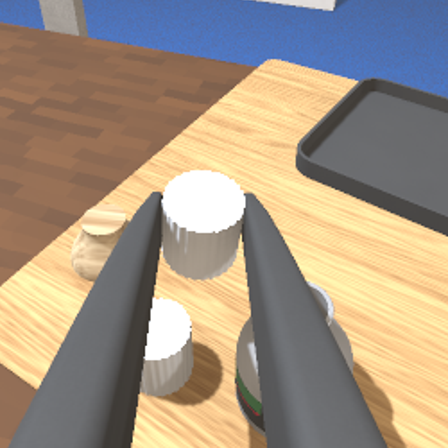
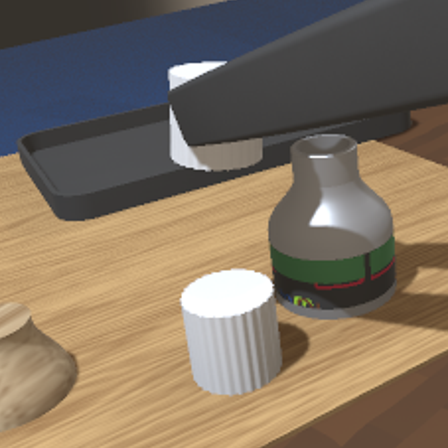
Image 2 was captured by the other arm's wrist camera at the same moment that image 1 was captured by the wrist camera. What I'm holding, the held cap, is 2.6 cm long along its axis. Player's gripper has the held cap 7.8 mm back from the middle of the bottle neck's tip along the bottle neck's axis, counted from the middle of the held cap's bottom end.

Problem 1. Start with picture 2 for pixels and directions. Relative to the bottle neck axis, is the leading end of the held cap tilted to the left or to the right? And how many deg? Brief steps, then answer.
Leading end at (217,155)
10 mm back along its center line: (216,124)
If it were straight, that would be at (212,124)
The difference has a component of 4.1 px to the right
At about 3.32 px/mm, that's 4.1 / 3.32 = 1.2 mm
Its top leans asin(1.2 / 10) = 7° that way, so its leading end points to the left
Answer: 7° left

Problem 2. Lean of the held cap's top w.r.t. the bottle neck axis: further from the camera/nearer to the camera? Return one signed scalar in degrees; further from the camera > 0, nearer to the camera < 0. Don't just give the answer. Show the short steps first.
If it were straight, the held cap would be seen about 71° from end-on
It's seen about 72° from end-on
Its top leans 72 - 71 = 1° further from the camera, so its leading end points nearer to the camera
Answer: 1

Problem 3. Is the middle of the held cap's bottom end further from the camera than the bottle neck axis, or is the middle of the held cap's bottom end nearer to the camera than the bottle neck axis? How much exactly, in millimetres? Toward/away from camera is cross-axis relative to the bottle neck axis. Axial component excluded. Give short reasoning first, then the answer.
Picture 2: leading end at (217,155), bottle neck at (323,144)
Picture 1: leading end at (199,247), bottle neck at (301,305)
Let g be the gap along the axis, d the offset away from picture 2's camera, and s the offset to the right in picture 2
s ≈ -34.5 mm
In picture 2 it looks -0.6 mm out along the axis: 0.94 g + 0.33 d + 0.02 s = -0.6
In picture 1 it looks -39.3 mm across the axis (right is positive): 0.73 d + 0.69 s = -39.3
Solving: g = 7.5 mm, d = -21.2 mm
Answer: 21.2 mm nearer
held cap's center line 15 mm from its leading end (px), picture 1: (202,221)
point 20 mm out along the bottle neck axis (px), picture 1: (306,267)
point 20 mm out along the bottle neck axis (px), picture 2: (318,87)
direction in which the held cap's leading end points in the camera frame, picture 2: [-0.04, 0.95, 0.31]
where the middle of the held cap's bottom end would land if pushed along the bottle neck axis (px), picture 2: (220,179)
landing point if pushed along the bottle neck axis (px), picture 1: (200,261)
